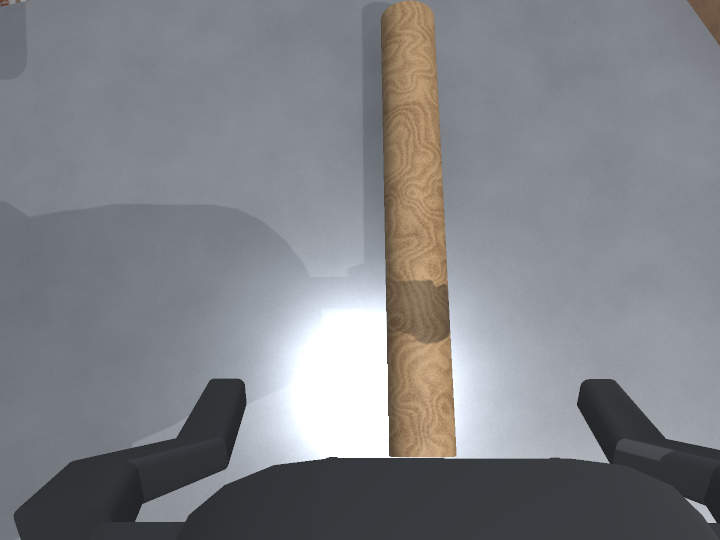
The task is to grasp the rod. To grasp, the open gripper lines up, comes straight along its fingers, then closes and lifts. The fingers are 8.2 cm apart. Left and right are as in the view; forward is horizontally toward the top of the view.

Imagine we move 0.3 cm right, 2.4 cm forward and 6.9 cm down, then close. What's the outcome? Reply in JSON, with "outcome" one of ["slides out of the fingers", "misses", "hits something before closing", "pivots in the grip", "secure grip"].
{"outcome": "secure grip"}

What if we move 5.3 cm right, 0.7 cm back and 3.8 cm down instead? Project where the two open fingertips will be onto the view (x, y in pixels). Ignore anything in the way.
(441, 425) and (707, 425)

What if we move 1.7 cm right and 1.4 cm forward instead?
(316, 335) and (640, 336)

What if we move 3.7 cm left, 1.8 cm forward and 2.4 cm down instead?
(141, 336) and (418, 337)
